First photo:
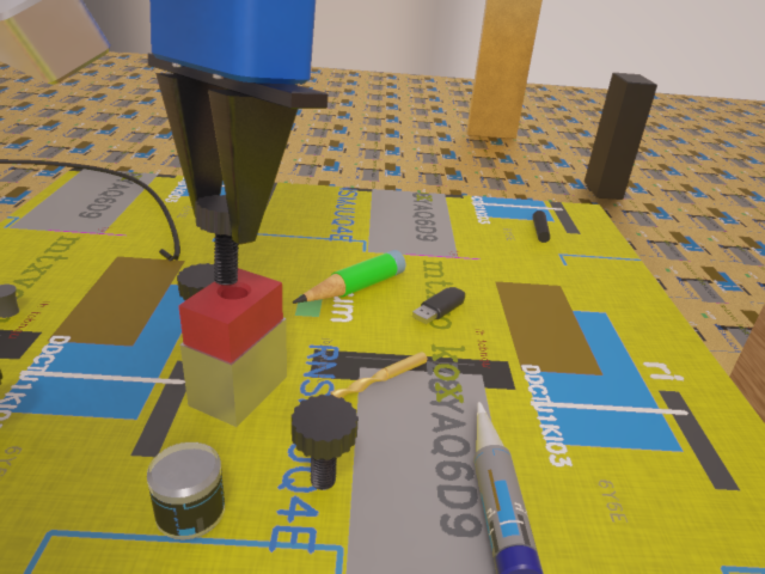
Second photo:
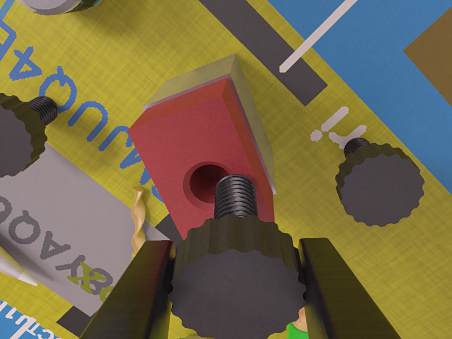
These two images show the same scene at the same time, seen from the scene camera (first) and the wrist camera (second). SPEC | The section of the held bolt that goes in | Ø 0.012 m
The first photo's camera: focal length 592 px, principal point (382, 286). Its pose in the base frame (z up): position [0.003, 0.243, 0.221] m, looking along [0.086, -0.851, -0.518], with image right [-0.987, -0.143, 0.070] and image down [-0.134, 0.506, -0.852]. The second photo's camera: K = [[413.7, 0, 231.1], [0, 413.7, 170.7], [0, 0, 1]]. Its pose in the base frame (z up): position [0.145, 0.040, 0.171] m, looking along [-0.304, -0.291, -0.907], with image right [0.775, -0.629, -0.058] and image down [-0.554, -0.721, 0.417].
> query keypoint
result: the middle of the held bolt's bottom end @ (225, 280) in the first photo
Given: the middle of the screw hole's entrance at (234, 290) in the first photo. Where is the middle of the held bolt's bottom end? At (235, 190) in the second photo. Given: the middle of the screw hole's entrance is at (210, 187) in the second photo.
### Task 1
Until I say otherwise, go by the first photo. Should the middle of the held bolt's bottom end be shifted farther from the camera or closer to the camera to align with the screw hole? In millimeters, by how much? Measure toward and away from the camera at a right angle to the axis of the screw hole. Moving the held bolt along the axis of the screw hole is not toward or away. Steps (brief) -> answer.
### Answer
The first photo: leading end at (225, 280), screw hole at (234, 290)
The second photo: leading end at (235, 190), screw hole at (210, 187)
Let g be the gap along the axis, d the offset away from the first photo's camera, and s the offset to the right in the first photo
s ≈ -3.8 mm
In the first photo it looks 5.1 mm out along the axis: 0.85 g + 0.52 d = 5.1
In the second photo it looks 7.2 mm across the axis (right is positive): 0.96 d - 0.27 s = 7.2
Solving: g = 2.1 mm, d = 6.4 mm
Final answer: closer, 6.4 mm
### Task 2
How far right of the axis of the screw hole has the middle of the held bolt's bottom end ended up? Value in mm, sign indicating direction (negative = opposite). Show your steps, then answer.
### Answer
Leading end at (225, 280), screw hole at (234, 290)
Gap along the axis ≈ 2.0 mm
Pushed straight in, it lands at (226, 284)
Its miss has a component of 7.8 px left
Scale that way ≈ 2.07 px/mm
Offset = 7.8 / 2.07 = 3.8 mm
Final answer: -3.8
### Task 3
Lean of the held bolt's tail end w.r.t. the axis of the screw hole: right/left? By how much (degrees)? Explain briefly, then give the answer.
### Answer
Leading end at (225, 280)
30 mm back along its center line: (227, 223)
If it were straight, that would be at (221, 226)
The difference has a component of 5.7 px right
At about 2.17 px/mm, that's 5.7 / 2.17 = 2.6 mm
Its tail end leans asin(2.6 / 30) = 5° that way, so its leading end points left
Final answer: right, 5°
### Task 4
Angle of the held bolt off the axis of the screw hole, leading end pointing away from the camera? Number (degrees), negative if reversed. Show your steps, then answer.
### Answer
If it were straight, the held bolt would be seen about 59° from end-on
It's seen about 66° from end-on
Its tail end leans 66 - 59 = 7° farther from the camera, so its leading end points closer to the camera
Final answer: -7
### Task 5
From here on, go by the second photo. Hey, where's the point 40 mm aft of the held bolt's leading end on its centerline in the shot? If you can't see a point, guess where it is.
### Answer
(237, 300)
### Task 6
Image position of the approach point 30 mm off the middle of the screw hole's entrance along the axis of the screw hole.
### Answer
(196, 246)
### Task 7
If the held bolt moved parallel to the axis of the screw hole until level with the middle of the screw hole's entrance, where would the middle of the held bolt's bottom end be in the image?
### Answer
(235, 186)
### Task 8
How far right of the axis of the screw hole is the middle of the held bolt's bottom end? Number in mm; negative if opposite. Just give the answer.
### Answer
7.3
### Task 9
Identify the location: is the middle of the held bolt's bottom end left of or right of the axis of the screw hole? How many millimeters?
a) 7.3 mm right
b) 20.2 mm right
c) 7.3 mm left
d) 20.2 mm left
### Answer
a
